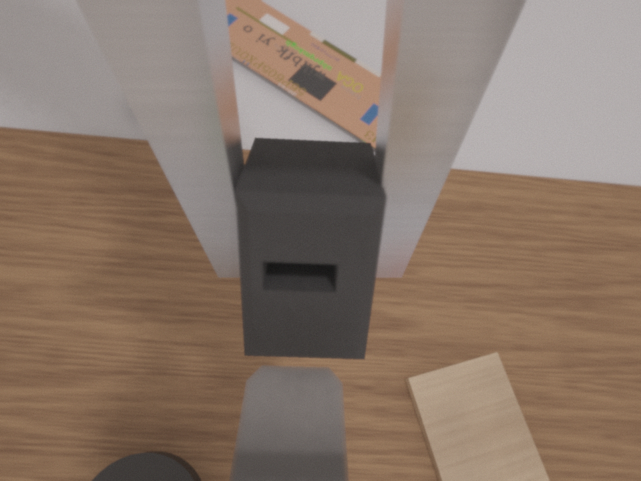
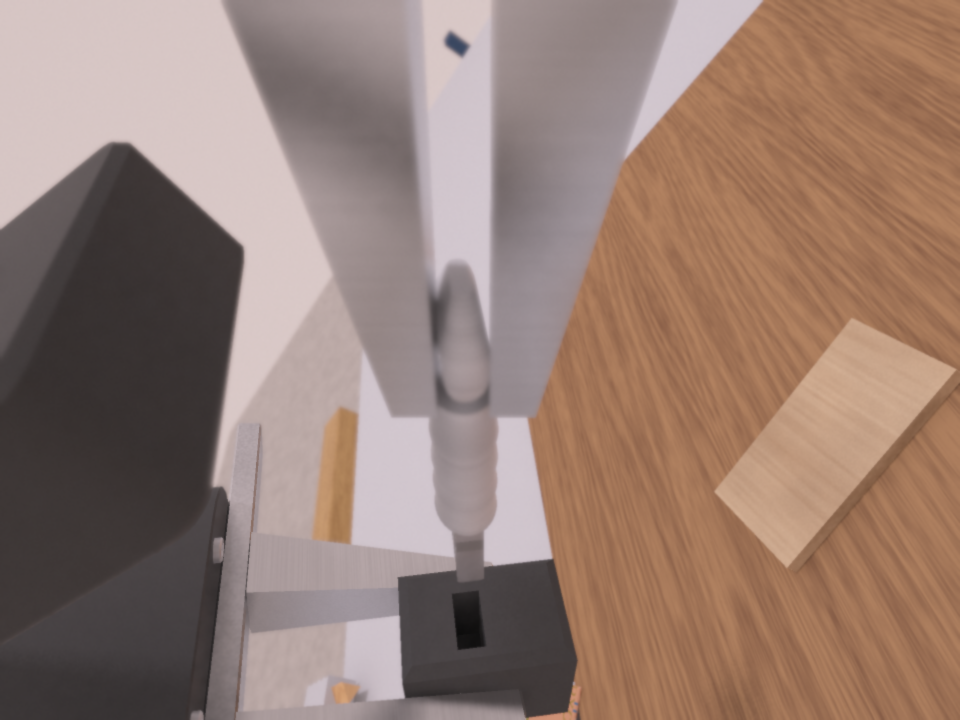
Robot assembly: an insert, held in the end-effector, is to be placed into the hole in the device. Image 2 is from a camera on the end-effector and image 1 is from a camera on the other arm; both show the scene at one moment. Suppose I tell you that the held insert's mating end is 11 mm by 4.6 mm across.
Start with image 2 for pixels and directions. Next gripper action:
It's lined up and straight, so push it straight in.
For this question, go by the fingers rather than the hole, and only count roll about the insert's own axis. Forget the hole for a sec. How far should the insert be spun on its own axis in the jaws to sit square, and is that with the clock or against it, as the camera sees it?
7.4 degrees with the clock
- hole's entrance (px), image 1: (300, 277)
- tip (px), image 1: (295, 376)
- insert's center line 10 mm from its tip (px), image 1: (291, 450)
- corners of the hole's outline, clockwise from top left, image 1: (262, 261), (338, 264), (336, 292), (263, 290)
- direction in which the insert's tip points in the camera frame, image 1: [-0.01, -0.53, 0.85]
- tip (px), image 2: (467, 561)
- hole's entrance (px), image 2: (468, 619)
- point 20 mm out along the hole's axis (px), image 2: (466, 564)
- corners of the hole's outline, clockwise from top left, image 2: (451, 593), (478, 590), (486, 646), (457, 650)
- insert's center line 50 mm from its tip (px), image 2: (461, 350)
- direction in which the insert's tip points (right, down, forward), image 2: [0.00, 0.75, 0.66]
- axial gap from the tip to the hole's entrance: 20.6 mm
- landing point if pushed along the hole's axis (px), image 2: (469, 618)
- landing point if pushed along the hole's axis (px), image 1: (300, 278)
